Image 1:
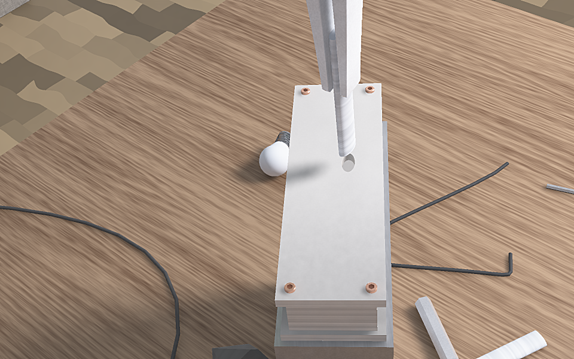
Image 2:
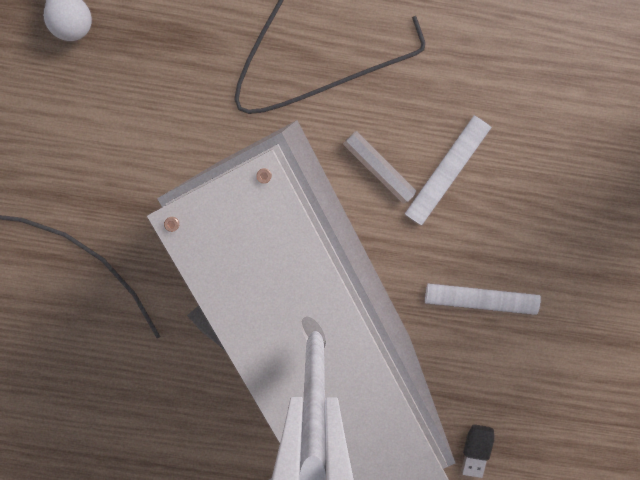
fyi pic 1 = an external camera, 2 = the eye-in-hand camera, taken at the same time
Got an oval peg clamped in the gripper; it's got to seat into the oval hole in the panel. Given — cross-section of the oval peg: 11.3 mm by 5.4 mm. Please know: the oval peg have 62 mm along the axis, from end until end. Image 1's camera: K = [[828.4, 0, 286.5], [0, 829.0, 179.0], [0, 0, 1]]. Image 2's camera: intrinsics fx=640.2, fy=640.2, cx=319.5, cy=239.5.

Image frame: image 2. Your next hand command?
Tilt the oval peg's back end 2° nearer to the camera, pivoting on its tip. Twist it 29° anticlockwise, as seen from its back end. Shift the oval peg 0.6 mm to the left and 1.2 mm nearer to the camera. Then slide it straight in.
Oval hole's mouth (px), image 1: (348, 162)
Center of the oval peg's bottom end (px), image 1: (347, 148)
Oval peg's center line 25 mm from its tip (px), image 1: (344, 105)
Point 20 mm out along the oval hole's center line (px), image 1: (346, 128)
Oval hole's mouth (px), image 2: (313, 333)
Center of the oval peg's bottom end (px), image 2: (315, 349)
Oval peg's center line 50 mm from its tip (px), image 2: (313, 445)
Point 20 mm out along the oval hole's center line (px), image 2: (312, 359)
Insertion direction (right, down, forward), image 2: [0.01, -0.22, 0.98]
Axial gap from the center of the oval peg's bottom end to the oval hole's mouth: 9.7 mm
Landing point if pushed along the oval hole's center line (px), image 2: (315, 337)
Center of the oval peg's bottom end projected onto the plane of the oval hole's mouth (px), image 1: (348, 164)
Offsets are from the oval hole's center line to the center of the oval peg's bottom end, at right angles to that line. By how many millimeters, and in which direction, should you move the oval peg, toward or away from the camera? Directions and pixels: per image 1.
1.3 mm away from the camera
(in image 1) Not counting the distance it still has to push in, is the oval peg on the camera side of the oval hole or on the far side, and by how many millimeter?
On the camera side, 1.3 mm.
